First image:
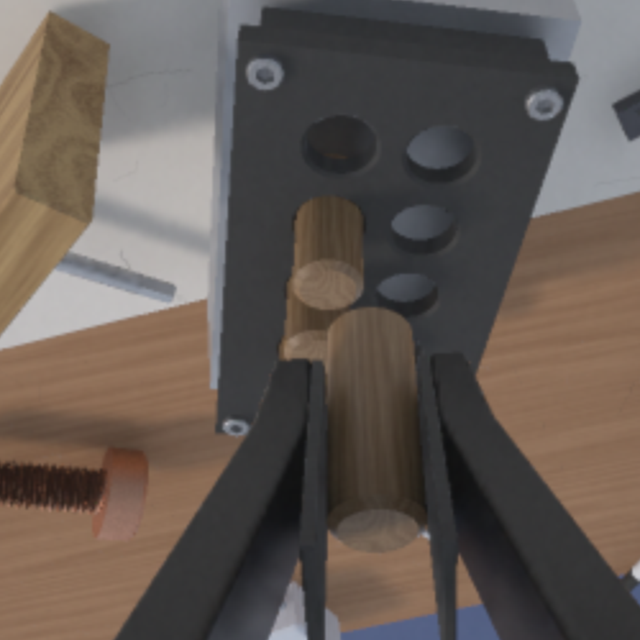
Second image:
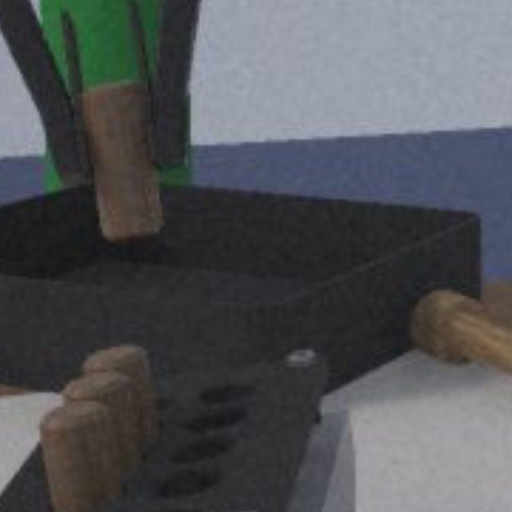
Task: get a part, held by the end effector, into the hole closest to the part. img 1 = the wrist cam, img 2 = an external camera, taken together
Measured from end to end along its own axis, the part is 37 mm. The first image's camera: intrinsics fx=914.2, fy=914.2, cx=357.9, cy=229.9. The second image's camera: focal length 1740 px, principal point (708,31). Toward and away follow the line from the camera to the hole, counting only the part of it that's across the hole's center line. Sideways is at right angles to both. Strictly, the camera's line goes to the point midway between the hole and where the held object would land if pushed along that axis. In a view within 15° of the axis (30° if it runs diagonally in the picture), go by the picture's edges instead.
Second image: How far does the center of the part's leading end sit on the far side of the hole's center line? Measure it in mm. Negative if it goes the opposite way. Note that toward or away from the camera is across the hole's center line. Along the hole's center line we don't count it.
-5.5
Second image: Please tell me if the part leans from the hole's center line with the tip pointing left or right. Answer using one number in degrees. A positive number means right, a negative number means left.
0
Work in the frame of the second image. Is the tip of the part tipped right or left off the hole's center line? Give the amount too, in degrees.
0 deg
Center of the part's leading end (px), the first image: (369,330)
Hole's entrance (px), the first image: (341,147)
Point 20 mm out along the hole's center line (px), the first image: (340,214)
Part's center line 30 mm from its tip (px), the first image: (376,489)
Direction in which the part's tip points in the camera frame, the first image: [-0.02, -0.66, 0.75]
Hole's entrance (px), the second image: (145,405)
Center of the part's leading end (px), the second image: (134,234)
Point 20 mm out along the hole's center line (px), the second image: (131,327)
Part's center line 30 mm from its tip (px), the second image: (114,112)
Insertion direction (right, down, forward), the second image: [0.12, 0.98, 0.13]
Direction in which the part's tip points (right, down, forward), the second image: [0.12, 0.99, 0.12]
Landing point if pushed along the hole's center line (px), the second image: (163,407)
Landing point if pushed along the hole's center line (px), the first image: (364,167)
